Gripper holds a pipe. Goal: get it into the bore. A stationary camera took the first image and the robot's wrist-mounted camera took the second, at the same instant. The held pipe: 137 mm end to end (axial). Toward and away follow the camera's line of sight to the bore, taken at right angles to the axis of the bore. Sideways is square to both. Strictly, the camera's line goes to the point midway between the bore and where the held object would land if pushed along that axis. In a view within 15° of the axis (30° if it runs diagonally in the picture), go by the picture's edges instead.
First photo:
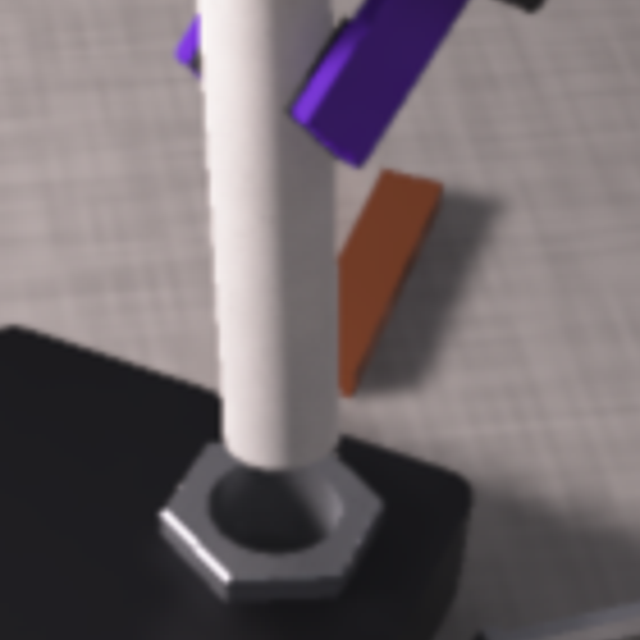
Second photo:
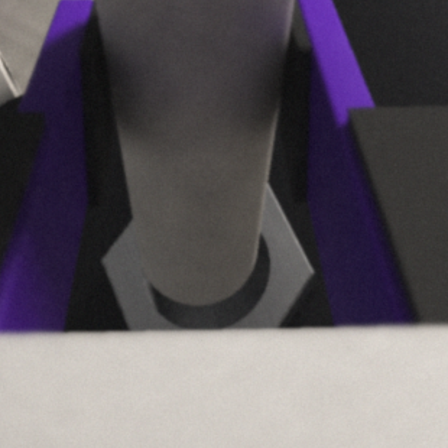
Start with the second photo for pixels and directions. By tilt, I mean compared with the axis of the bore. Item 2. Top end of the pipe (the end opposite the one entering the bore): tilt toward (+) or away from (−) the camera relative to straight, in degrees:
3°
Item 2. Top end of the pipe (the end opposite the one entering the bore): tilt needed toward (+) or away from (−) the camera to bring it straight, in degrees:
-3°
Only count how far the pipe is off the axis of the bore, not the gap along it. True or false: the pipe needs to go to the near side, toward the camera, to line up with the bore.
False
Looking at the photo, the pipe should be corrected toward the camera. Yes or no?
No
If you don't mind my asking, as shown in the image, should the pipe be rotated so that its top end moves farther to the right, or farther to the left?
Its top end should move 7° farther to the left.
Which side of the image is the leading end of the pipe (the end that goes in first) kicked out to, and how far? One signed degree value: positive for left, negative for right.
7°
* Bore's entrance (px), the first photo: (273, 506)
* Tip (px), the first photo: (282, 433)
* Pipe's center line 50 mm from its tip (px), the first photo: (272, 185)
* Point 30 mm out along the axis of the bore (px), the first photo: (283, 381)
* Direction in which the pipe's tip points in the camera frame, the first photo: [0.07, 0.74, 0.67]
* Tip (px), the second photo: (198, 246)
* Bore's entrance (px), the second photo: (205, 265)
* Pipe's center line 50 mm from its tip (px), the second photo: (196, 121)
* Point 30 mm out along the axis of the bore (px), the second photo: (180, 208)
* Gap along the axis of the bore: 16 mm
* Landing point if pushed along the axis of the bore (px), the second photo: (210, 274)
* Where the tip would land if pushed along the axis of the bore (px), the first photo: (277, 499)
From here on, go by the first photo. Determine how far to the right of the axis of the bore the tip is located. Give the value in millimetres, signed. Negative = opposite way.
1
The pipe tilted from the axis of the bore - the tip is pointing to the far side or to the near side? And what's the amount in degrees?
Near side, 6 degrees
